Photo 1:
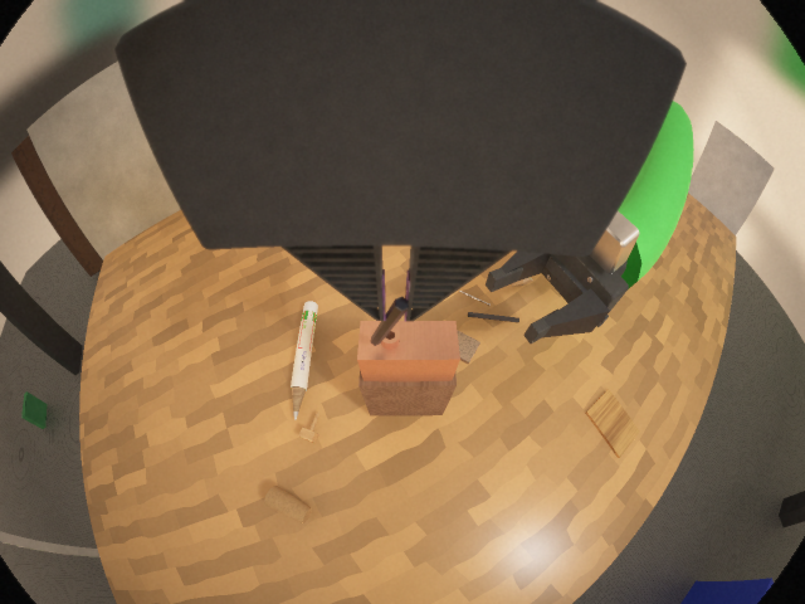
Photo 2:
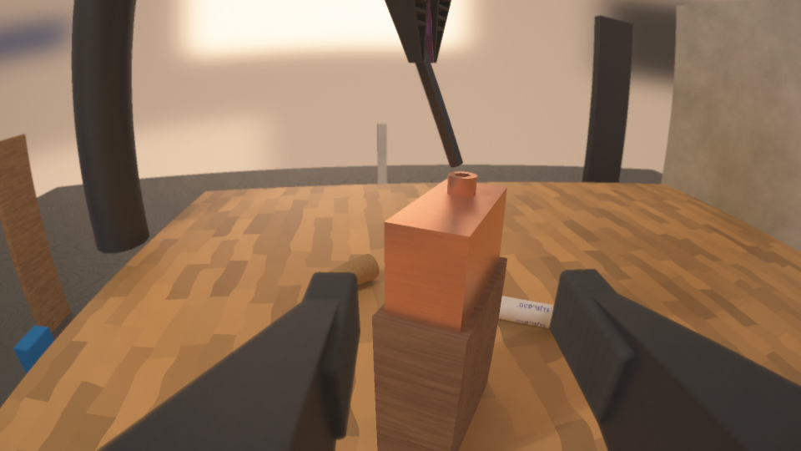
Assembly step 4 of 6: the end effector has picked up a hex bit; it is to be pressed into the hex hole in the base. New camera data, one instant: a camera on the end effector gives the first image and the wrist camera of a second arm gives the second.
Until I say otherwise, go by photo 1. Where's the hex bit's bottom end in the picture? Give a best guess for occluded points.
[375, 340]
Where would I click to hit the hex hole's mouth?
[389, 335]
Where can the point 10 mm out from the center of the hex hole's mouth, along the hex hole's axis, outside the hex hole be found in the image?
[389, 326]
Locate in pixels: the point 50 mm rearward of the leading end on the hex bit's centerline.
[393, 315]
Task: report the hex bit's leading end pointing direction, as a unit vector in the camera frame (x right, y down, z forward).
[-0.23, 0.36, 0.90]
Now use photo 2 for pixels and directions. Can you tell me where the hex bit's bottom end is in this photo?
[456, 164]
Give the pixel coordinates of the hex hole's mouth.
[462, 174]
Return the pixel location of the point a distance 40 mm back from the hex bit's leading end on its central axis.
[427, 78]
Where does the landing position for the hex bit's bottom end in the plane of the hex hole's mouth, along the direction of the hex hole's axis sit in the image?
[456, 169]
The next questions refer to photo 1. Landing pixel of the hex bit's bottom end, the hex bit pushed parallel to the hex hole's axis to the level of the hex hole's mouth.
[375, 342]
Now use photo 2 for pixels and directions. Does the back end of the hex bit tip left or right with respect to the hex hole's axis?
left
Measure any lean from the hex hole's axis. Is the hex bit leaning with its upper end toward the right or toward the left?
Its upper end is leaning toward the left.
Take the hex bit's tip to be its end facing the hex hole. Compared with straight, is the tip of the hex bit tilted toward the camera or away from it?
The tip is tilted 10° away from the camera.
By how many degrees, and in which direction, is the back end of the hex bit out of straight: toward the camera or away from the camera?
10°, toward the camera
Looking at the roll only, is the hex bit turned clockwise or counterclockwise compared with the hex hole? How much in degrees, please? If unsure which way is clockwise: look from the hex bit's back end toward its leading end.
Hard to tell from this view: somewhere between 17° clockwise and 11° counterclockwise. I'd look again from closer, or from another side.
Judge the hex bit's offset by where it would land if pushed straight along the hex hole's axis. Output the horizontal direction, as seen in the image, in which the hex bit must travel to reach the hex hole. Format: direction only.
right
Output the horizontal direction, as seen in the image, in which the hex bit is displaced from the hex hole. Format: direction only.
left
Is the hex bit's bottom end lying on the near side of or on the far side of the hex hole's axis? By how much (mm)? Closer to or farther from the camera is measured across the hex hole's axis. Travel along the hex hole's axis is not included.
far side, 9.9 mm
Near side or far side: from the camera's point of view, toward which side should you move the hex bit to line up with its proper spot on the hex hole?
Near side
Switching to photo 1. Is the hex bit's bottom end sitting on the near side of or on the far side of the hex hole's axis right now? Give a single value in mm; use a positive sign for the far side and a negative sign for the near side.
-4.3
